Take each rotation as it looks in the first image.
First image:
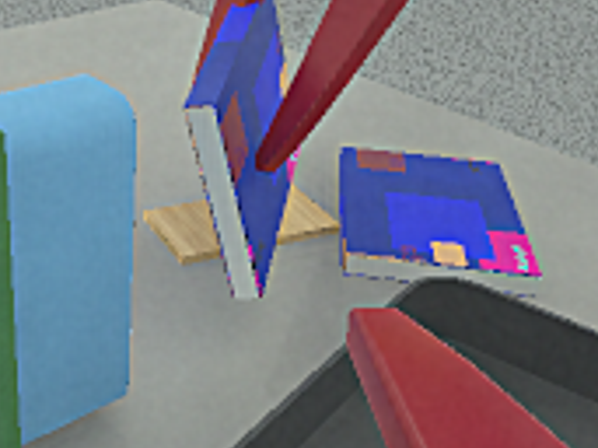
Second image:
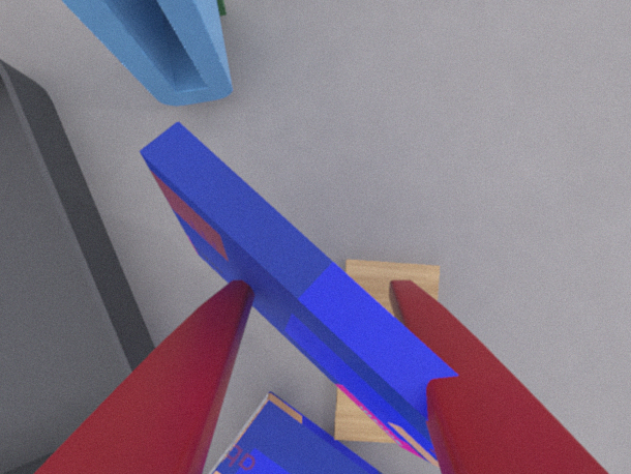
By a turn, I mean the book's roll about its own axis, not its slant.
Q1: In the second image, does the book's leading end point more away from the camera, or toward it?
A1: Away
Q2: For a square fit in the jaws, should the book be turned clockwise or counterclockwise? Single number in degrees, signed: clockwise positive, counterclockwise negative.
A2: 11
